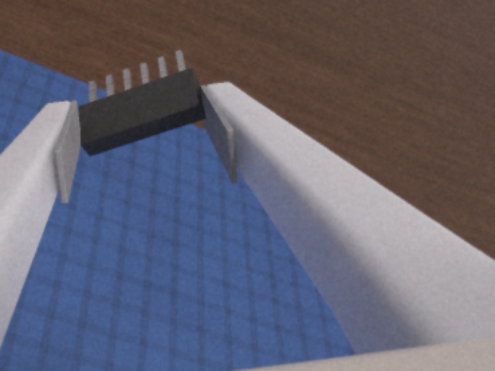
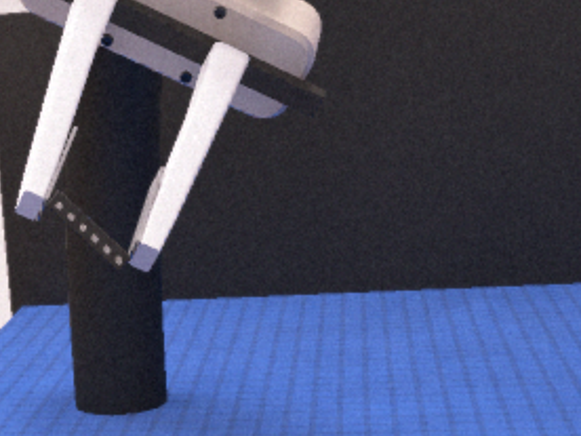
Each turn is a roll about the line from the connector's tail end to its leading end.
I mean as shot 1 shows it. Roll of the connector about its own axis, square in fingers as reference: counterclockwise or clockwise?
Counterclockwise
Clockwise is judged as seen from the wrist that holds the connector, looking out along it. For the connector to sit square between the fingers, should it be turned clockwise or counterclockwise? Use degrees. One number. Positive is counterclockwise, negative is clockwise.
-18
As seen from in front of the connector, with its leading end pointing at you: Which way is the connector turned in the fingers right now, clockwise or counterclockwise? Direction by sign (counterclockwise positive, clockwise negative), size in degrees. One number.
-18
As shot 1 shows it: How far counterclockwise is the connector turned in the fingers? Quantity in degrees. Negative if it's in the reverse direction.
18
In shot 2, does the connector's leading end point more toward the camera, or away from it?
Toward
